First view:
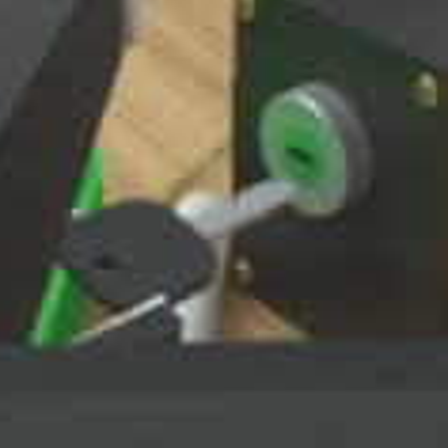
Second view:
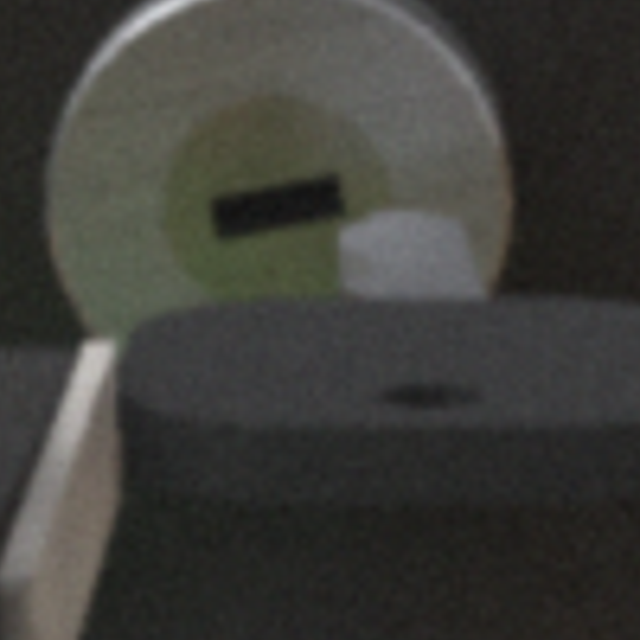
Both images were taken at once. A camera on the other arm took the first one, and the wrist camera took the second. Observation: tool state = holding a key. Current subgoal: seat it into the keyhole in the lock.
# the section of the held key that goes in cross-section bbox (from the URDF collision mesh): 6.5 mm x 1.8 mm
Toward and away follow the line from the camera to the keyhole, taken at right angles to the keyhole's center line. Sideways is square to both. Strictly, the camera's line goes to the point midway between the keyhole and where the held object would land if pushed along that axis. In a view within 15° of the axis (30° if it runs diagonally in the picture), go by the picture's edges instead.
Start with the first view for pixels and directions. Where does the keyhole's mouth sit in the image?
(301, 155)

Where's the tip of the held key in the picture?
(290, 185)

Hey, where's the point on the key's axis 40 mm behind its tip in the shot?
(123, 262)

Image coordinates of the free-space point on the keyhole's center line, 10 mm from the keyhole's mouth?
(262, 173)

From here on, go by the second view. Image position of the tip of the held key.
(393, 228)

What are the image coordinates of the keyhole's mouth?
(277, 207)

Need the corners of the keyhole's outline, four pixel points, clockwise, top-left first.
(207, 198), (337, 172), (347, 216), (217, 242)

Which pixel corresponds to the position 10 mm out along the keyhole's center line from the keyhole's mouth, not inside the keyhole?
(267, 253)

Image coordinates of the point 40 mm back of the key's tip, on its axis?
(427, 408)

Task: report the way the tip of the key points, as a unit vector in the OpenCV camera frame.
[-0.09, -0.22, 0.97]

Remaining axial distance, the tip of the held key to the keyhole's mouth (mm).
8.8 mm

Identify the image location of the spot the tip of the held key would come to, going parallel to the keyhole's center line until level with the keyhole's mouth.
(395, 189)

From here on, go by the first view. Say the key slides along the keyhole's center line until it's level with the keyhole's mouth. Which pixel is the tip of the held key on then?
(323, 169)

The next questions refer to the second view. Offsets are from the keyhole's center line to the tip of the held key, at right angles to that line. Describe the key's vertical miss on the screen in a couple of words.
Too far up

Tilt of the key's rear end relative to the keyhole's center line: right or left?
Right

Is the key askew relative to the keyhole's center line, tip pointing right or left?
Left

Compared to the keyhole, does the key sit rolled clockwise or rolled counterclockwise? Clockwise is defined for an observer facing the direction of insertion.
Clockwise

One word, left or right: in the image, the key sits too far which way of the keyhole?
right

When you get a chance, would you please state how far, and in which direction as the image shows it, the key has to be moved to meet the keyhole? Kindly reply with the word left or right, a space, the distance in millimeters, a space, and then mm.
left 6.4 mm

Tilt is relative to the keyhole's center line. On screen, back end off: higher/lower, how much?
Higher, 4.2°

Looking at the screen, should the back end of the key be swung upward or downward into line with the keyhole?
downward
